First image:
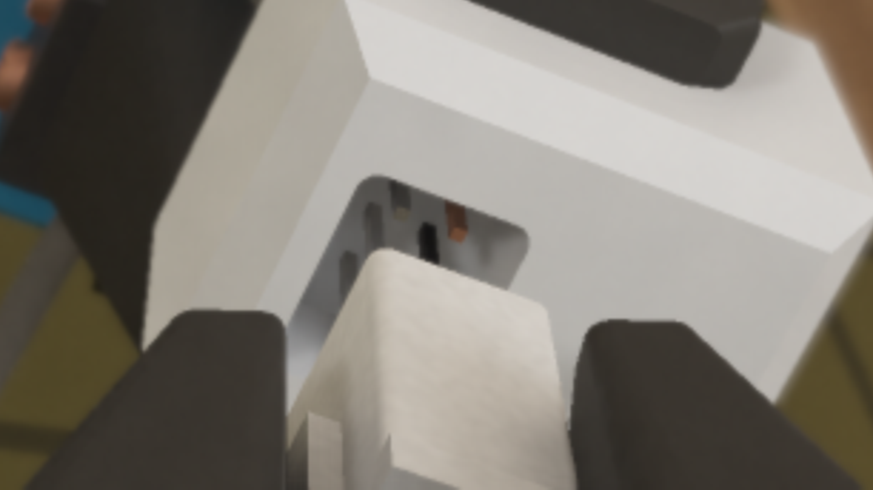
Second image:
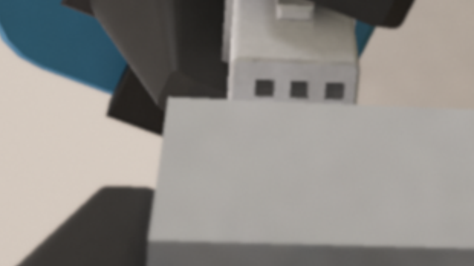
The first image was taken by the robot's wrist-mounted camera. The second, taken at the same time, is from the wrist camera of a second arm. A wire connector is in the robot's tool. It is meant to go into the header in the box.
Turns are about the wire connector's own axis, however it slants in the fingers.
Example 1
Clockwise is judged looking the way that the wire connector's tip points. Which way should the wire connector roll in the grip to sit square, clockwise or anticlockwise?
anticlockwise
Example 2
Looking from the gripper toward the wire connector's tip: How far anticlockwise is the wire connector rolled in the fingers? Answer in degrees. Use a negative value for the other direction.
-20
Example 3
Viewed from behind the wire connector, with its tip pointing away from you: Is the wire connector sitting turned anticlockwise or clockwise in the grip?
clockwise
